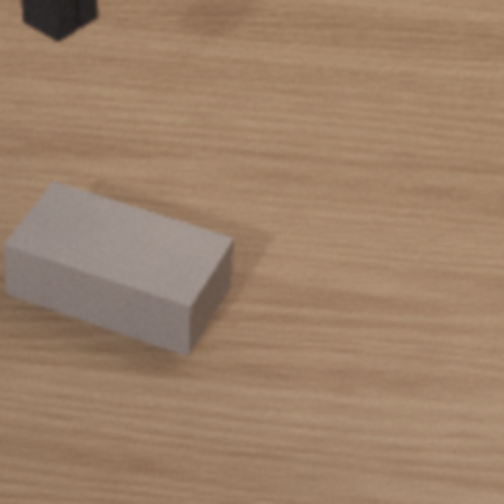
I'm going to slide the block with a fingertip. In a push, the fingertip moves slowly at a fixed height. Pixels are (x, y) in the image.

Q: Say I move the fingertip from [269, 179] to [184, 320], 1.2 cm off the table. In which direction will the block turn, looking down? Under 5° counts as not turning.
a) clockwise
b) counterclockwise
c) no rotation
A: a
